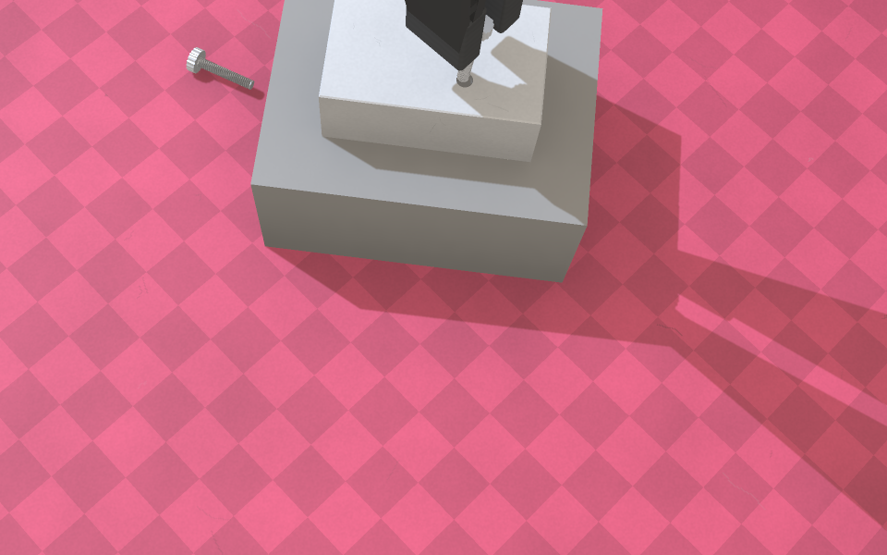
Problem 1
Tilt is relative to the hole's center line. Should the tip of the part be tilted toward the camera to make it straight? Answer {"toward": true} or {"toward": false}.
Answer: {"toward": false}
